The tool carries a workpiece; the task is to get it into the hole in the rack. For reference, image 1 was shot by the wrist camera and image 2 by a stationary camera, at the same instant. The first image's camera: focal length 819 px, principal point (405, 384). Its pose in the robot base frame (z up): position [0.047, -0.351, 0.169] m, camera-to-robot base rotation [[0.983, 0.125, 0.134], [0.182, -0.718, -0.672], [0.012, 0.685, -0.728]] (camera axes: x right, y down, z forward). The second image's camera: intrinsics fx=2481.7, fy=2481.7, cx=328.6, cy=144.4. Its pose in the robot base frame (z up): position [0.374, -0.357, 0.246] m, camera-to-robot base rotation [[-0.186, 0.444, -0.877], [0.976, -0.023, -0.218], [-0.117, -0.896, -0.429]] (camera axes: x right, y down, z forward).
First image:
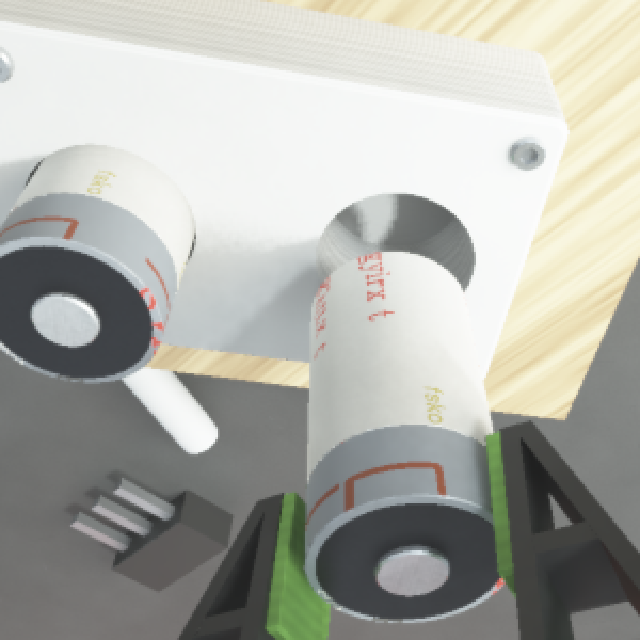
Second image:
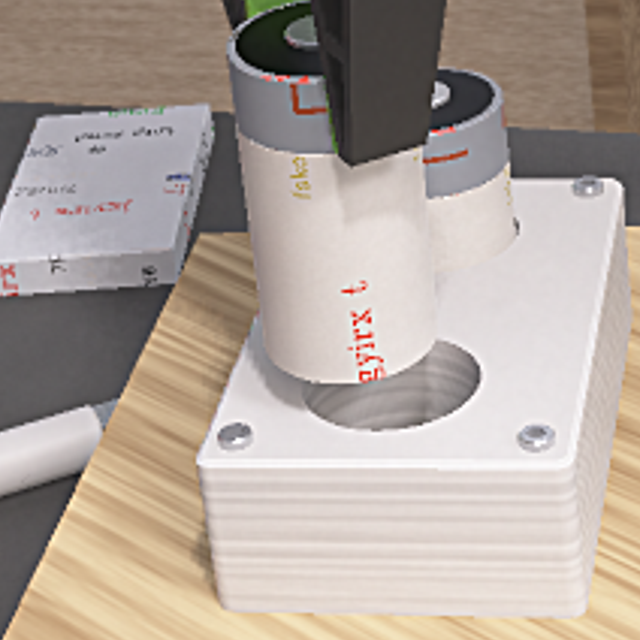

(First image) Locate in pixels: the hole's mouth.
(395, 263)
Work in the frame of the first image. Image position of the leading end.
(389, 316)
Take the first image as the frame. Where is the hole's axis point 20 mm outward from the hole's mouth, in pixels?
(396, 339)
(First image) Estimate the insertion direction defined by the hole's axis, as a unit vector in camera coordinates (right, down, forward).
[-0.01, -0.69, 0.73]
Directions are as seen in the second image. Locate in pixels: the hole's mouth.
(391, 381)
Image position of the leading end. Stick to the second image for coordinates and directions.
(351, 336)
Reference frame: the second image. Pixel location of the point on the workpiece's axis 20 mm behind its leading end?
(338, 221)
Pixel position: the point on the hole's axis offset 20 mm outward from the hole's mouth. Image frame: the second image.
(377, 265)
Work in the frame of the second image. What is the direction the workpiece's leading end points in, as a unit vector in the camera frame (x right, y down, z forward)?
[0.10, 0.87, 0.48]
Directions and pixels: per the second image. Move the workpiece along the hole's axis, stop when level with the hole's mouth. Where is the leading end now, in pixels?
(357, 381)
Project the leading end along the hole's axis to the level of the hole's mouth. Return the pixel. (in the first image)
(389, 288)
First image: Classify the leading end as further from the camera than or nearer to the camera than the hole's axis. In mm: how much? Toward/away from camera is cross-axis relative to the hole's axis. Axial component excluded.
5.2 mm further
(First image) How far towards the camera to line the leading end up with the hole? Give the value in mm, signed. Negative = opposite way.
5.2
